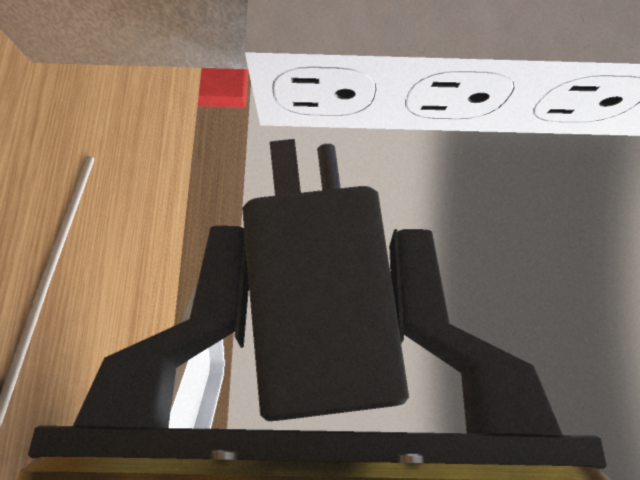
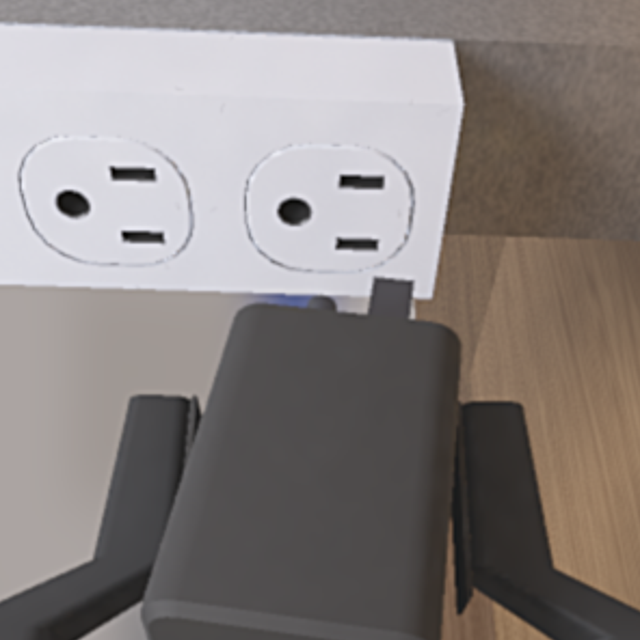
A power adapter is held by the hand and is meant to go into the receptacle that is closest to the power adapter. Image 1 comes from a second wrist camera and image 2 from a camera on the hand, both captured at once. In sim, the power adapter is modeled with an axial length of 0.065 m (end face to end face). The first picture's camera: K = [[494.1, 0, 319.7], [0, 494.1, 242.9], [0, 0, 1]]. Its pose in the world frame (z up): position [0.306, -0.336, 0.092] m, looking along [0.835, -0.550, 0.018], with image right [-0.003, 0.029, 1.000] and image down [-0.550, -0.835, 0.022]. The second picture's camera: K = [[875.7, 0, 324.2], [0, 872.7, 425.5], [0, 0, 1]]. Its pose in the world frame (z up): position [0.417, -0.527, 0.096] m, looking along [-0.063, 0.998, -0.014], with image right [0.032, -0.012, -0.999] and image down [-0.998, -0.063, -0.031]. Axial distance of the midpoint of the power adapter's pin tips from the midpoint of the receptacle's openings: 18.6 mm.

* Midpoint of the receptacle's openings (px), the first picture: x=324, y=93
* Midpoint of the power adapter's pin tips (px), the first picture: x=303, y=148
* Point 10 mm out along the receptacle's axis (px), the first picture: x=323, y=126
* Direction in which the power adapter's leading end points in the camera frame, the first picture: [-0.12, -0.97, 0.22]
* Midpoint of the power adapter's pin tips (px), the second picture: x=359, y=307
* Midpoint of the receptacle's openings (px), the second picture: x=329, y=213
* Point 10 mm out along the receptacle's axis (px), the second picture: x=328, y=250
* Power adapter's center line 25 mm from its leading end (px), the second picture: x=337, y=425
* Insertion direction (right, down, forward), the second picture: [0.01, -0.76, 0.65]
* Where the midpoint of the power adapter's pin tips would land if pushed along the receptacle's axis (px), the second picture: x=358, y=235
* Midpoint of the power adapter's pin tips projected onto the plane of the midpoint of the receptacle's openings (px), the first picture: x=305, y=84

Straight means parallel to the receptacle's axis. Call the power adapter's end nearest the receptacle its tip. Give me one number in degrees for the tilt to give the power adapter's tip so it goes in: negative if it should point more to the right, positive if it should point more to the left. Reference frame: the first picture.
-8°

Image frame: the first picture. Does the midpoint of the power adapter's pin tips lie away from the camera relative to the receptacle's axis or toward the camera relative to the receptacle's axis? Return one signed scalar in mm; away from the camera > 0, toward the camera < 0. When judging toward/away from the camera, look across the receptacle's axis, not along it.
-4.5

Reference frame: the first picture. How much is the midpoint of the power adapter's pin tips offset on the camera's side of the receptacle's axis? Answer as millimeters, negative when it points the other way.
4.5

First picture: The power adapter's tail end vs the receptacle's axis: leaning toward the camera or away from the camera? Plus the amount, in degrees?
0°

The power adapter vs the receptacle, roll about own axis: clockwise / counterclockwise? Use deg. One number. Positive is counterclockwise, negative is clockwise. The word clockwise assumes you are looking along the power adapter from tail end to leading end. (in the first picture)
1

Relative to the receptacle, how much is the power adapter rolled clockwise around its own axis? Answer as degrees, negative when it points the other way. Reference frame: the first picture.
-1

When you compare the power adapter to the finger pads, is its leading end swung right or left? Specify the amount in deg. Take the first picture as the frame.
8° left
